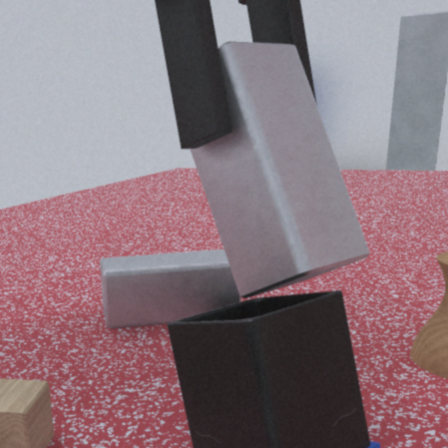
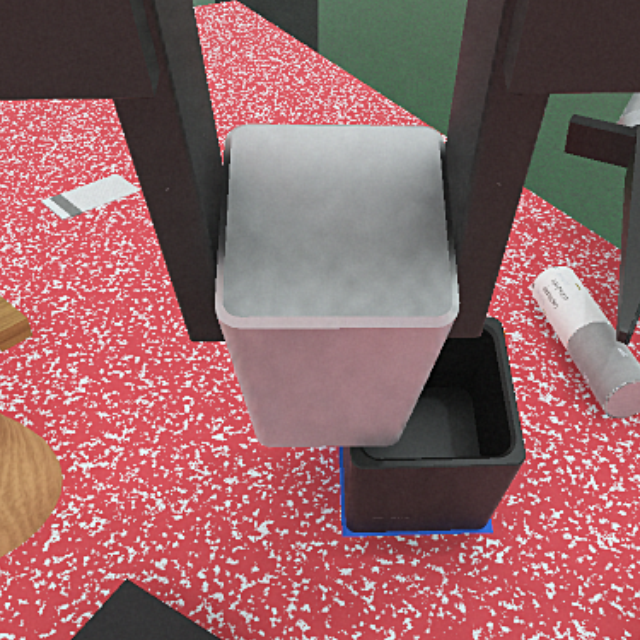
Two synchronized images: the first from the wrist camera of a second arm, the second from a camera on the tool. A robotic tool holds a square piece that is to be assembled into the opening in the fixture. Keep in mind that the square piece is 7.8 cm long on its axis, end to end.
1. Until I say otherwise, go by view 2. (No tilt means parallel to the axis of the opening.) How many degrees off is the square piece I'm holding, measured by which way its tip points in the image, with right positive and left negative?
-2°
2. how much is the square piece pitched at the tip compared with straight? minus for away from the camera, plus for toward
-10°
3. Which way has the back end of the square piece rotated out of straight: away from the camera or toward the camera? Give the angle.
Toward the camera, 10°
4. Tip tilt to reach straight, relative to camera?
10° toward the camera.
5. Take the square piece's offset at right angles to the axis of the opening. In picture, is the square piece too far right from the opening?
No
